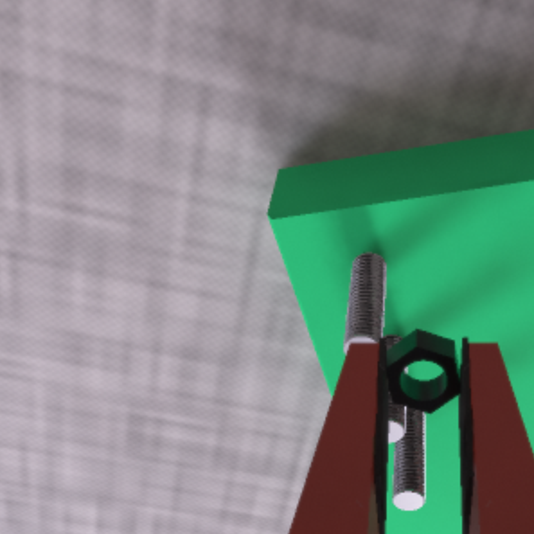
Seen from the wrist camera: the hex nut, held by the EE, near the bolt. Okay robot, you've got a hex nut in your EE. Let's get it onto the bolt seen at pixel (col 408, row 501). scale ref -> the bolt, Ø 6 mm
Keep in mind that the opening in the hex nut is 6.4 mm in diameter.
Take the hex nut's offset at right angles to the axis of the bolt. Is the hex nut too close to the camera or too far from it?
Too close
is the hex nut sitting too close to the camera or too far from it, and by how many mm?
too close to the camera, 42.0 mm
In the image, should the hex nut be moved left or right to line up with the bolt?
Left
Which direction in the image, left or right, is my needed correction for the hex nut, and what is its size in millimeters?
Left, 2.1 mm
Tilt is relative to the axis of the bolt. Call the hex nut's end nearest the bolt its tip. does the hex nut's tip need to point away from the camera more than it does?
no
